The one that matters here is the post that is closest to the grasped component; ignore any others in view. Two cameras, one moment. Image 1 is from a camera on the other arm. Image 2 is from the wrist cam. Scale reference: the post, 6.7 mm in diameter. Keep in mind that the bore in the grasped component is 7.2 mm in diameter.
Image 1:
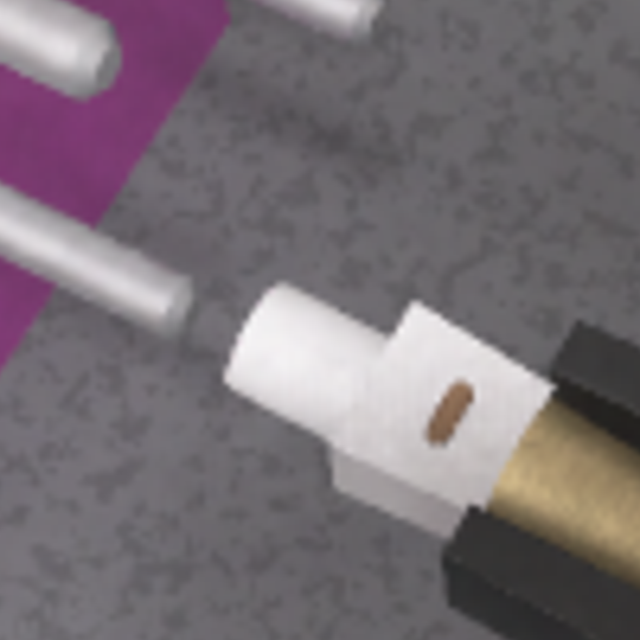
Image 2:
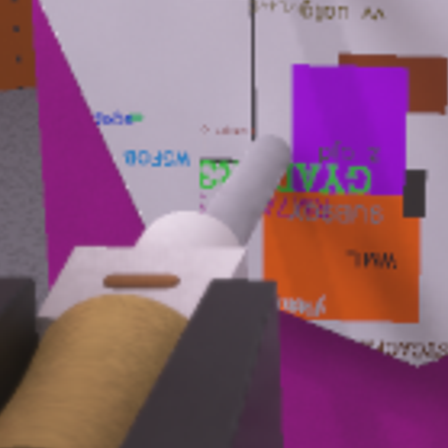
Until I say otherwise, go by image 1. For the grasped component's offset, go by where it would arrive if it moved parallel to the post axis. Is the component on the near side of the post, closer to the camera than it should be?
Yes
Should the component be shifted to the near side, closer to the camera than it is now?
No
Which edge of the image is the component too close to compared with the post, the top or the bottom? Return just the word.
top
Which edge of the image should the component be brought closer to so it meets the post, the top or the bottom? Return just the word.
bottom
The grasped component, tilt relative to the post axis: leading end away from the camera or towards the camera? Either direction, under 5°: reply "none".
none
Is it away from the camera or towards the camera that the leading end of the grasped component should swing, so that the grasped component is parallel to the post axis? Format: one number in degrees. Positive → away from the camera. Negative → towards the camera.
3
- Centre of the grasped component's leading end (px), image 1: [256, 335]
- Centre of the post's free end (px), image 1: [191, 315]
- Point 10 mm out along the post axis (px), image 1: [277, 358]
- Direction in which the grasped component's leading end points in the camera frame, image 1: [-0.88, -0.47, 0.09]
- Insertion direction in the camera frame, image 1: [-0.88, -0.46, 0.15]
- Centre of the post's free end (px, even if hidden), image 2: [203, 263]
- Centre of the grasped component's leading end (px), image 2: [191, 260]
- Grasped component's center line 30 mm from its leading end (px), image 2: [125, 382]
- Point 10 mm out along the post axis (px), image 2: [186, 291]
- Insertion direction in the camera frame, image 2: [-0.01, -0.29, 0.96]
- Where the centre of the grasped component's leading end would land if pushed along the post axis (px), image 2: [204, 240]
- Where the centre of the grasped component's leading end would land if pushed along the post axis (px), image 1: [188, 301]
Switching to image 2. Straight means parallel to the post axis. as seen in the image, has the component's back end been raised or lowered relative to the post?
it's been lowered.
